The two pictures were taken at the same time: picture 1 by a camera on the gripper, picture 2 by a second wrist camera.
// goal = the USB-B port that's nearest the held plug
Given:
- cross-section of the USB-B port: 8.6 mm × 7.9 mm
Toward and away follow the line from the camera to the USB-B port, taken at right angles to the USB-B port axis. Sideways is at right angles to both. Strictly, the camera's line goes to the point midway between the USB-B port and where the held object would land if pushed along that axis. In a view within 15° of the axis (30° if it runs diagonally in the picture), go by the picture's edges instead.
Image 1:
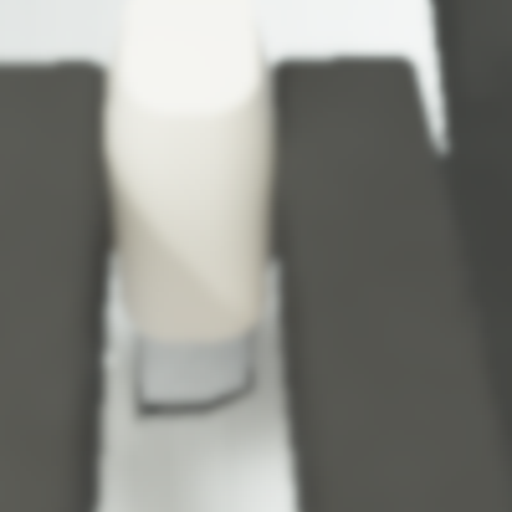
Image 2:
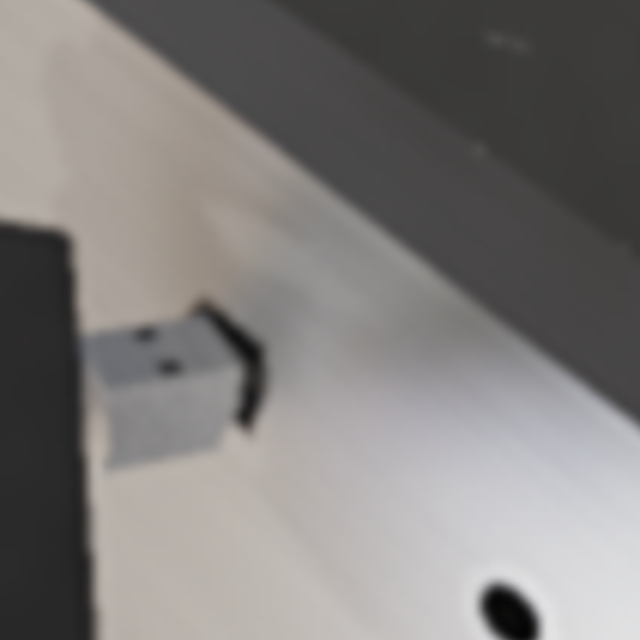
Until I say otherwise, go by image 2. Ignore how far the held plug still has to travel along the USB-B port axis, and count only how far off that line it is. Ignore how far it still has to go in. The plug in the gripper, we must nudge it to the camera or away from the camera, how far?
Away from the camera, 0.7 mm.

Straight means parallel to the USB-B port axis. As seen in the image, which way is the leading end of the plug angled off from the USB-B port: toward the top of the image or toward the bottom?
bottom

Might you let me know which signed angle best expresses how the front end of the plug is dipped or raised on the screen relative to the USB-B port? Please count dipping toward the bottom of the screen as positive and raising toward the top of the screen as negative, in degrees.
+15°
